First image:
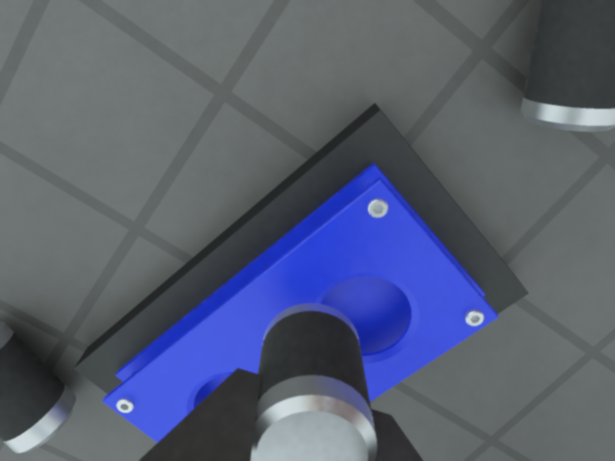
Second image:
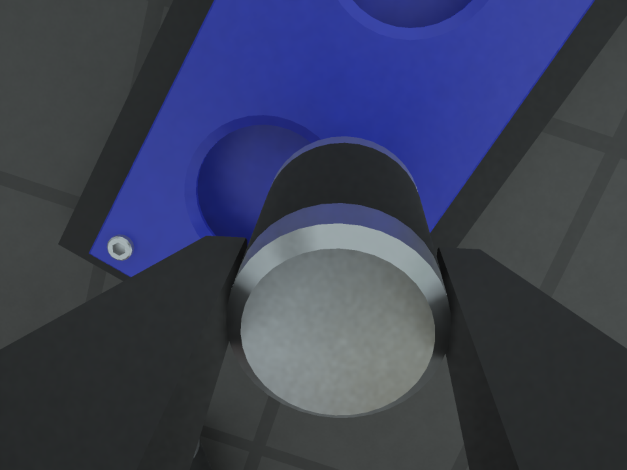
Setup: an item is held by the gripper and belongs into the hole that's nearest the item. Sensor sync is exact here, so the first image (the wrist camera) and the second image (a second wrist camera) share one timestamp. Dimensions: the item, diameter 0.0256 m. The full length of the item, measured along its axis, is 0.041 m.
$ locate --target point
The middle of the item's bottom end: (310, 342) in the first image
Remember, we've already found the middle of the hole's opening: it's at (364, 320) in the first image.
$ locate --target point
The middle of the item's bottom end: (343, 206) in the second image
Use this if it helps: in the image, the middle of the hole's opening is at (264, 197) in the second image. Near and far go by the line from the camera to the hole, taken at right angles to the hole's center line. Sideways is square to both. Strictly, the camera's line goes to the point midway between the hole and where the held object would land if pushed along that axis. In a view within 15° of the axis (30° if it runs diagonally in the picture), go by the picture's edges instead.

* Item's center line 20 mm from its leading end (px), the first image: (311, 388)
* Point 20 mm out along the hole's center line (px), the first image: (373, 363)
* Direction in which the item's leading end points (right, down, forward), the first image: [0.00, -0.33, 0.94]
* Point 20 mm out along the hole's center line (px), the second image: (244, 229)
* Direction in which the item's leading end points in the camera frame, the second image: [0.07, -0.39, 0.92]
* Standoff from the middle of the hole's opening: 14 mm
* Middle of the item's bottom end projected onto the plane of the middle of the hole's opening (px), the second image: (346, 186)
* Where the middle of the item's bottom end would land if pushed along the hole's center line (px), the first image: (310, 313)

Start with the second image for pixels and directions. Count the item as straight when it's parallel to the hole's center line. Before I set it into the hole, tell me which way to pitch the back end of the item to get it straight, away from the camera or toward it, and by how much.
Toward the camera by 3.4°

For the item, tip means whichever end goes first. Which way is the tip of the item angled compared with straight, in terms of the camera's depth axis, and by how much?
Toward the camera, 3.4°

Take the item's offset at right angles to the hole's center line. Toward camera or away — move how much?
8 mm away from the camera.

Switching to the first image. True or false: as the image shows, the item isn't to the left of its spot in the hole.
False
